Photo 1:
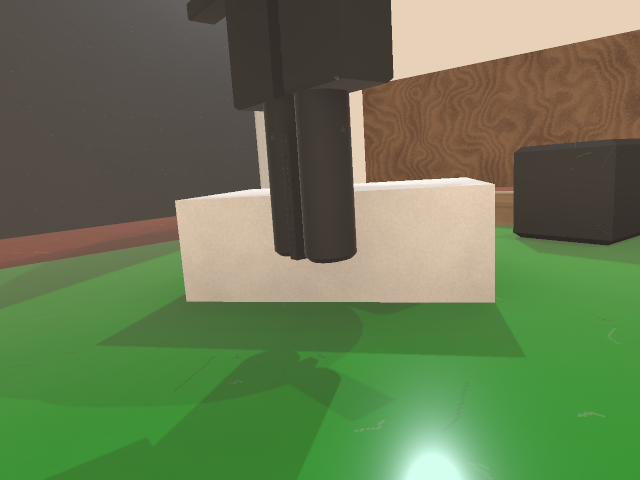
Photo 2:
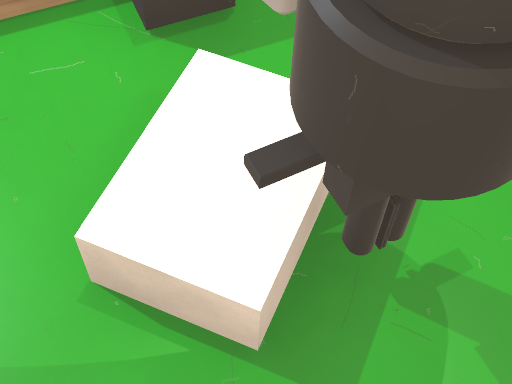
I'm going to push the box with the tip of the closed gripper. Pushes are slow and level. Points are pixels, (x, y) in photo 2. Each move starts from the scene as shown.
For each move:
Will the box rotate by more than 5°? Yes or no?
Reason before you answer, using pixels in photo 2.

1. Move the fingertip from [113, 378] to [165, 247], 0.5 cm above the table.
Center of mass: [226, 189]
Looking along the push, its line passes 1.9 cm left of the center of mass.
Pushing on the left turns it clockwise.
Answer: Yes

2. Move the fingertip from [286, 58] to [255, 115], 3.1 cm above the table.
Center of mass: [226, 189]
Looking along the push, its line passes 0.1 cm right of the center of mass.
That leaves almost no lever to turn it.
Answer: No

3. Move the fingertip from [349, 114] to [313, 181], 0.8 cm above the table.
Center of mass: [226, 189]
Looking along the push, its line passes 2.9 cm left of the center of mass.
Pushing on the left turns it clockwise.
Answer: Yes
